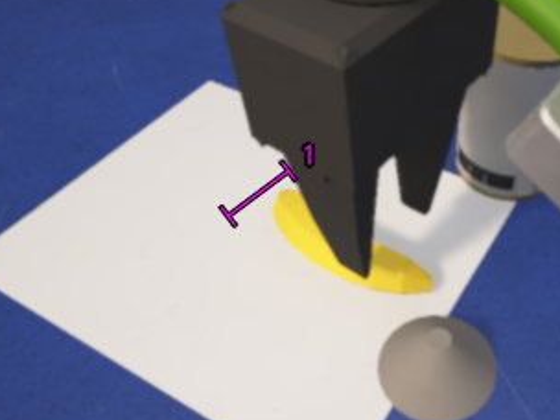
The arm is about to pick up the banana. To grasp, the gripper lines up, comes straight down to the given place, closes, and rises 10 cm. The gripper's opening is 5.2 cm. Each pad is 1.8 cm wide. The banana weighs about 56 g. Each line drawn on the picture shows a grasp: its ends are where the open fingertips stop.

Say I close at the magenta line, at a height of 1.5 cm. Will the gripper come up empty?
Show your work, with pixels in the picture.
Open fingertips: (228, 216) and (288, 171)
Way in: clear.
Between the pads: nothing. They close 0.1 cm short of it.
Answer: Yes
